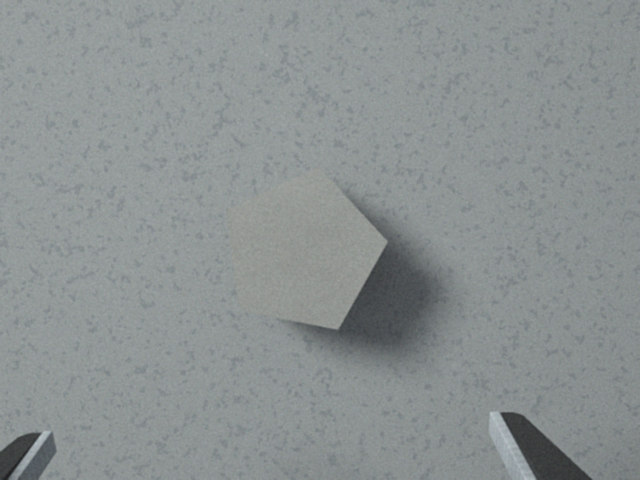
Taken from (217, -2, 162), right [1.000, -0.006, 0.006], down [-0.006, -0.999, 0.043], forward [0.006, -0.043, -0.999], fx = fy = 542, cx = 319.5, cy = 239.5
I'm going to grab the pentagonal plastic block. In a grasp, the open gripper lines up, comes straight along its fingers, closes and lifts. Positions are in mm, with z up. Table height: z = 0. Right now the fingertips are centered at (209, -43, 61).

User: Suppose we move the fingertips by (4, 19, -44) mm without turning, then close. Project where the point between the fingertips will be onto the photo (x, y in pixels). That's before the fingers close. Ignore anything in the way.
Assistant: (301, 294)

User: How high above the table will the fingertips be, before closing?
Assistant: 17 mm

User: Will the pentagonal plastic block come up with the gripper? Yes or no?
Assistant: Yes

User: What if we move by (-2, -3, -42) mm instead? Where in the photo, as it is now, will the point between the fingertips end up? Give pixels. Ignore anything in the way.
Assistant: (278, 381)
